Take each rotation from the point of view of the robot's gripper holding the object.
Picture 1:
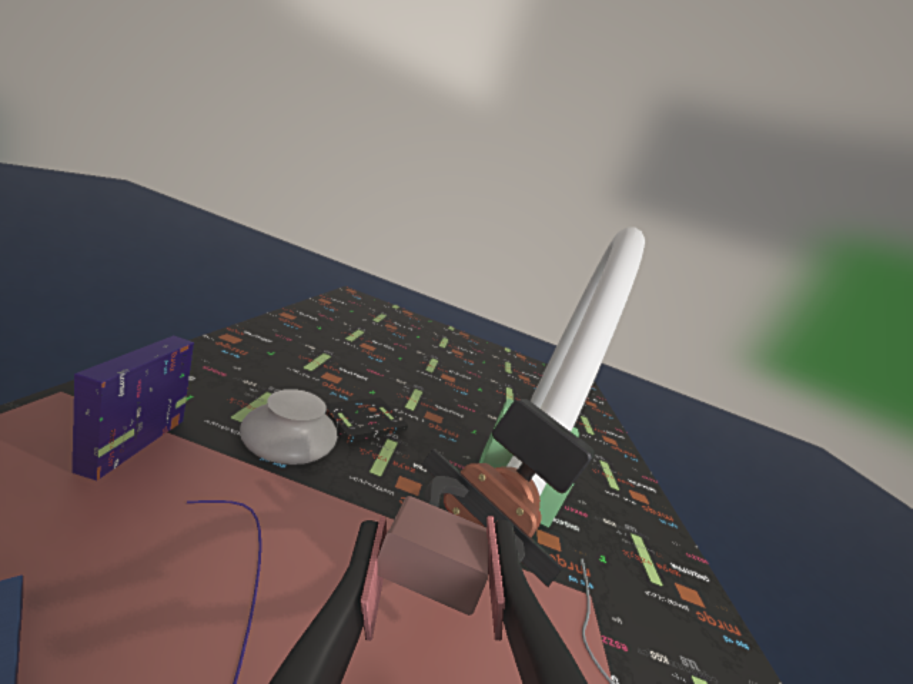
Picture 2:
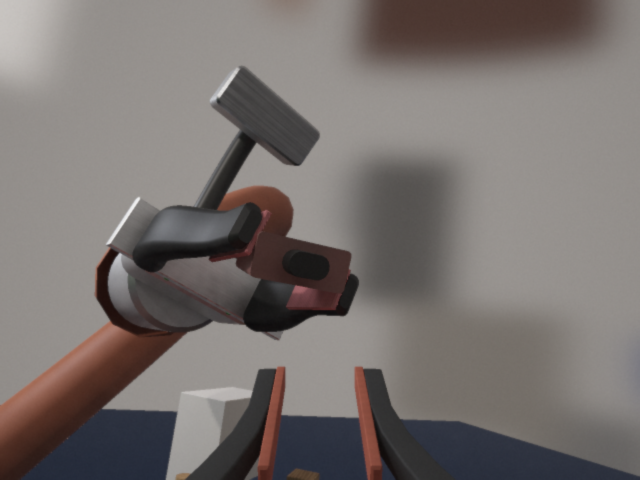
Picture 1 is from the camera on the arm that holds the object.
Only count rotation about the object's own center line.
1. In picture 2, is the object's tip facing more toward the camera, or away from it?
Toward
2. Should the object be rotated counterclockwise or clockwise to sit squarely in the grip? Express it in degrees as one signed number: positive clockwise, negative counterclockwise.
-20
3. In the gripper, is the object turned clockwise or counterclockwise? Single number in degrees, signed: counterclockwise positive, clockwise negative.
-20
